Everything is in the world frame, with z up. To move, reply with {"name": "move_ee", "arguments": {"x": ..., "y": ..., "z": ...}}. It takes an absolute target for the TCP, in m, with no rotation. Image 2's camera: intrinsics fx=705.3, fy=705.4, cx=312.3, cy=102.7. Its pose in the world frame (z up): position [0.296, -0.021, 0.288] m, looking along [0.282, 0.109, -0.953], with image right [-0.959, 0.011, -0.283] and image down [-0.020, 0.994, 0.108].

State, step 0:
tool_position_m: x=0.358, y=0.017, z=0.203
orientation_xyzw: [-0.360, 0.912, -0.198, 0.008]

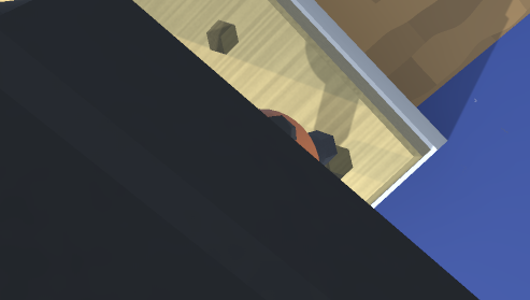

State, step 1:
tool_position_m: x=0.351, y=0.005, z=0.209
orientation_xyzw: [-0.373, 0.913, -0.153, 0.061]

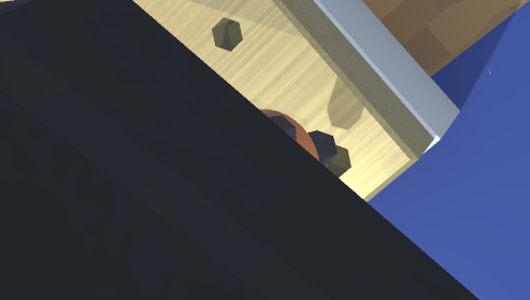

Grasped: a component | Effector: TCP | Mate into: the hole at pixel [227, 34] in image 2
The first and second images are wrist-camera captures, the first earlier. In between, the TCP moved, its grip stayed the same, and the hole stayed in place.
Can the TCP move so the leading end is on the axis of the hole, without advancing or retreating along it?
{"name": "move_ee", "arguments": {"x": 0.380, "y": -0.024, "z": 0.209}}
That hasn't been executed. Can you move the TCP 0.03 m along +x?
{"name": "move_ee", "arguments": {"x": 0.381, "y": 0.005, "z": 0.209}}
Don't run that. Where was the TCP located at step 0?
x=0.358, y=0.017, z=0.203
